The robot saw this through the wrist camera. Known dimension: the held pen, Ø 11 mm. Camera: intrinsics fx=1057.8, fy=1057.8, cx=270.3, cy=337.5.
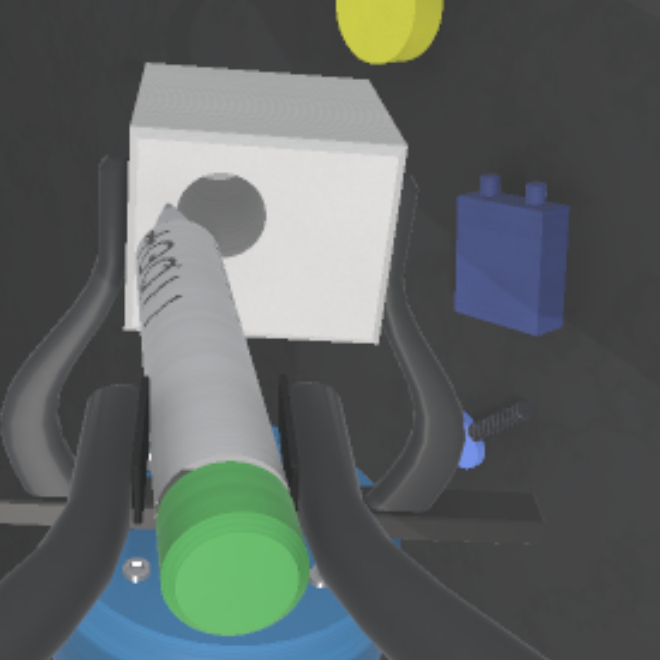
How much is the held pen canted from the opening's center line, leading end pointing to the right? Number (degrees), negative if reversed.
-5
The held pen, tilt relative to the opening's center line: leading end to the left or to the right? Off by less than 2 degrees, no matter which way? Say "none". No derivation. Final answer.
Left
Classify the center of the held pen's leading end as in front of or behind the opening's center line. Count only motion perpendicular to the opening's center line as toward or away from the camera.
In front
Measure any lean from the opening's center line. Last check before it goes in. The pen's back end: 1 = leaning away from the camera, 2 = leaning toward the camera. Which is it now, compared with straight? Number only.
2
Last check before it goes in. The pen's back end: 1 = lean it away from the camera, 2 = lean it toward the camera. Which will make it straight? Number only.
1
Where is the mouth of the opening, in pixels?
(221, 216)
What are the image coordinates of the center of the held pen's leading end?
(168, 206)
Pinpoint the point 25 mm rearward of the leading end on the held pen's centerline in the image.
(179, 266)
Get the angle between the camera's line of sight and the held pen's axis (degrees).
18
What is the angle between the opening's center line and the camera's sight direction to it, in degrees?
20
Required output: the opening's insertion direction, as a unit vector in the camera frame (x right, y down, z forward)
[-0.05, -0.45, 0.89]
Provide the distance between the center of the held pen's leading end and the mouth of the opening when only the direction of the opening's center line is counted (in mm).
0
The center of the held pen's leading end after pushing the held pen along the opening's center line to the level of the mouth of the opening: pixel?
(168, 206)
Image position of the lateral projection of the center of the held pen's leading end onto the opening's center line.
(221, 216)
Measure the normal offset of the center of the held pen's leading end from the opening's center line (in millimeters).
8
